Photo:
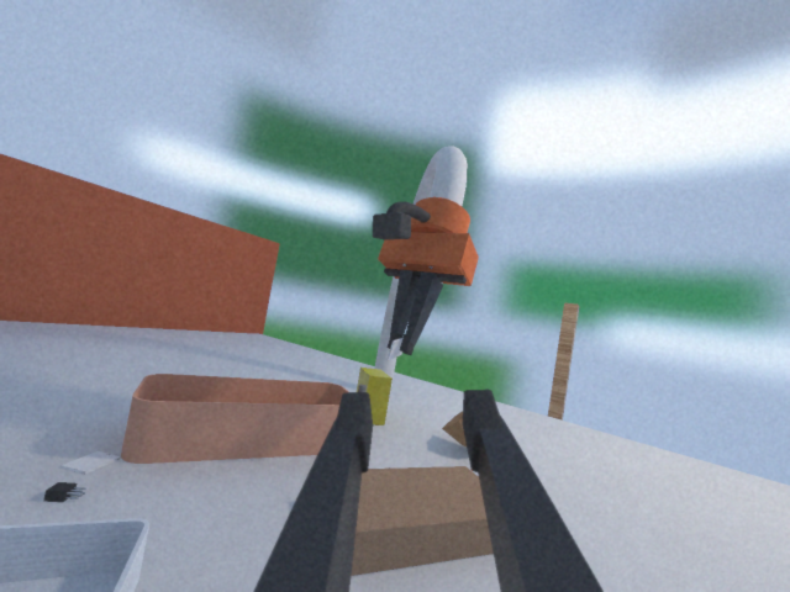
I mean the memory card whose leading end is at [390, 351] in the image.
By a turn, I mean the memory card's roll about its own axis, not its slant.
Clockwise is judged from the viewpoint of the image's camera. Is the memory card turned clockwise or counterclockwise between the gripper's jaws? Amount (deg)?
17 degrees clockwise
